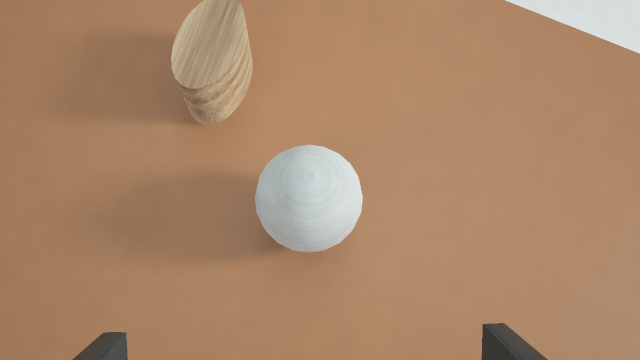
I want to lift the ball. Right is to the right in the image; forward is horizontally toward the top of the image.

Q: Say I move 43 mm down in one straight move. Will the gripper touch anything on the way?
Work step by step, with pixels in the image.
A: Path of the gripper's tip: (307, 349) to (307, 356)
Height above the table: 110 mm to 67 mm
Nothing is in the way.
Answer: No
